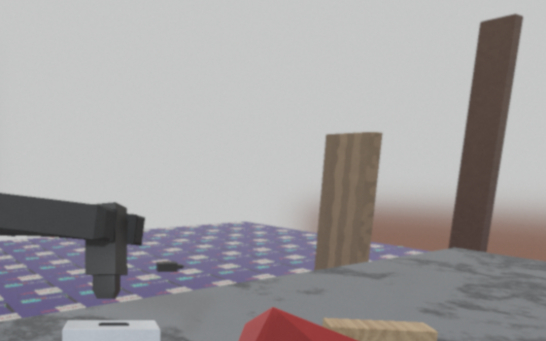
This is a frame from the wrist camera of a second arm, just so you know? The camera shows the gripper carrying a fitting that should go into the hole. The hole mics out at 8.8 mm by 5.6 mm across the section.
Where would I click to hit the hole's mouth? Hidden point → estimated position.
(113, 324)
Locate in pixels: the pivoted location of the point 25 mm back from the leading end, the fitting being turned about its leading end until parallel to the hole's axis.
(106, 216)
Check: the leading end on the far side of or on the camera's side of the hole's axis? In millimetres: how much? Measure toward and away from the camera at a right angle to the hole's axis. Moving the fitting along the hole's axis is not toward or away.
Camera's side, 1.7 mm
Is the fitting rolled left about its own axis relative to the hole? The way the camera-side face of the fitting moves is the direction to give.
Yes
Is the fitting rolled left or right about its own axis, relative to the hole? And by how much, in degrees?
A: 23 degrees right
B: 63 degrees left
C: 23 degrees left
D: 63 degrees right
C
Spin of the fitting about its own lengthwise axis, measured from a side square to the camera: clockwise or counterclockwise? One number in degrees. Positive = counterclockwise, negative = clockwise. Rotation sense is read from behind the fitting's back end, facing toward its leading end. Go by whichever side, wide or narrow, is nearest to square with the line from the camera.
-24
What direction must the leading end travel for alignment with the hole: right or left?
Right
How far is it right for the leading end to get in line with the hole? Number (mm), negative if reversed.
2.2
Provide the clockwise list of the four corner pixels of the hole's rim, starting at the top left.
(99, 322), (127, 322), (128, 326), (99, 326)
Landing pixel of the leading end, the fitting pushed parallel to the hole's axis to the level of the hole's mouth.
(106, 325)
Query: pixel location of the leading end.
(106, 298)
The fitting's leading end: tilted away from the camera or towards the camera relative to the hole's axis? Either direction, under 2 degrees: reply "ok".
Towards
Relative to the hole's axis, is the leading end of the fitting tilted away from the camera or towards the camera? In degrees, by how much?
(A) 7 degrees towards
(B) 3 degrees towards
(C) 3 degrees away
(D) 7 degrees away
A
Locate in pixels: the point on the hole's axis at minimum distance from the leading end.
(113, 298)
